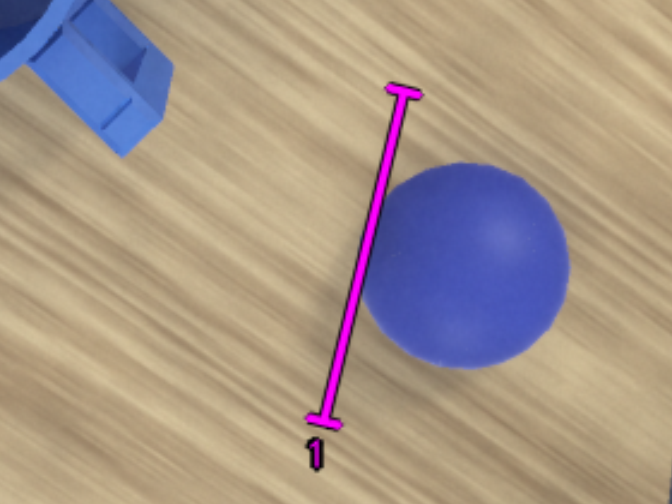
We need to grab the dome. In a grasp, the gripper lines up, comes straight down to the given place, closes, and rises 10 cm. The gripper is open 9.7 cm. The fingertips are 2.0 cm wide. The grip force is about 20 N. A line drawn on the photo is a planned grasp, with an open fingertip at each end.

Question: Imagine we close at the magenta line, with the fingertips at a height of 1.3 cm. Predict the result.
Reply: A finger catches its edge, and pushes it aside.
